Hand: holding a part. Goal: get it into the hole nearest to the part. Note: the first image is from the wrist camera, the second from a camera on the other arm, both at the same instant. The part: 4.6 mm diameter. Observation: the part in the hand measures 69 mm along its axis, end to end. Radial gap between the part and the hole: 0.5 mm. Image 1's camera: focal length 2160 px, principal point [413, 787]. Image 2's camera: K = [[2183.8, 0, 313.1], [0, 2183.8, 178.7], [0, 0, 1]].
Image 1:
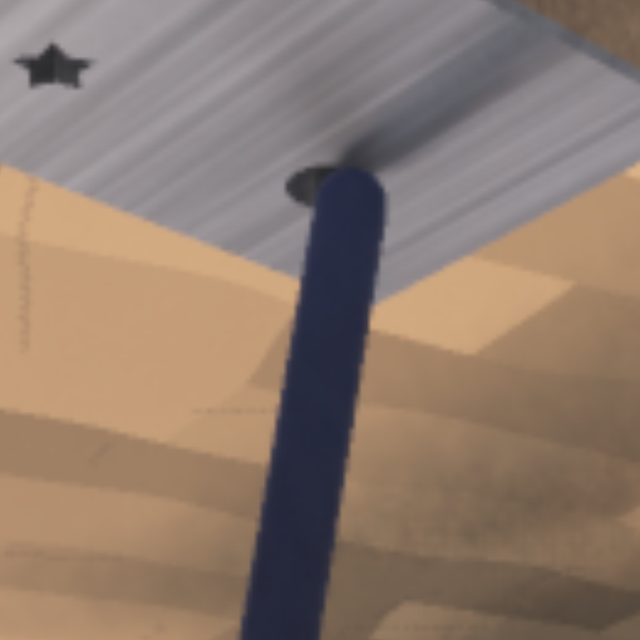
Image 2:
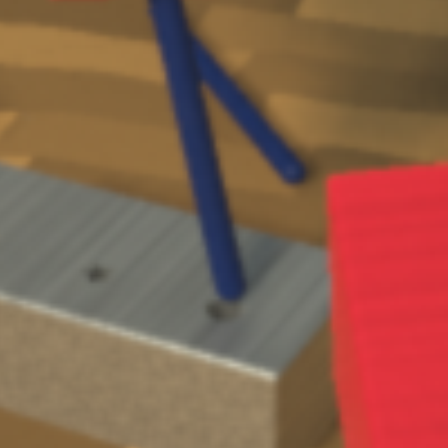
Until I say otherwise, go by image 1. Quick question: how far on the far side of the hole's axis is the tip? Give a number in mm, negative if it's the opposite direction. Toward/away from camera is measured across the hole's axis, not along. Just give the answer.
-1.7
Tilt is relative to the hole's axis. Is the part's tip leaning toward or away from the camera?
It's leaning away from the camera.
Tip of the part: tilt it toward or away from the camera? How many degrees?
Toward, 7.0°
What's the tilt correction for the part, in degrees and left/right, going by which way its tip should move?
9.3° left
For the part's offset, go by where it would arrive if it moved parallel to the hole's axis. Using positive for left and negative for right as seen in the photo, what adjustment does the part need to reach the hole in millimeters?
+1.7 mm
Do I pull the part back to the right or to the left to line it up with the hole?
left
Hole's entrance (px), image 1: [328, 187]
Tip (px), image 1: [356, 175]
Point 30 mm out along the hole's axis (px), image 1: [340, 638]
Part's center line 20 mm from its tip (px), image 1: [309, 453]
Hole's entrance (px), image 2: [225, 309]
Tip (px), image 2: [233, 299]
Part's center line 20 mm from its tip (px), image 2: [205, 176]
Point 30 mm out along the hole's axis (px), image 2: [223, 124]
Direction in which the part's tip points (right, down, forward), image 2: [0.18, 0.88, 0.45]
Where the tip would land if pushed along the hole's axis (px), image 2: [233, 300]
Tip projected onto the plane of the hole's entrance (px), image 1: [355, 172]
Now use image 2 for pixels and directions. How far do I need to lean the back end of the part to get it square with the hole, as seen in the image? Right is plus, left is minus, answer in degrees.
10.8°
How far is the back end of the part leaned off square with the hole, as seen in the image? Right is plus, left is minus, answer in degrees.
-10.8°
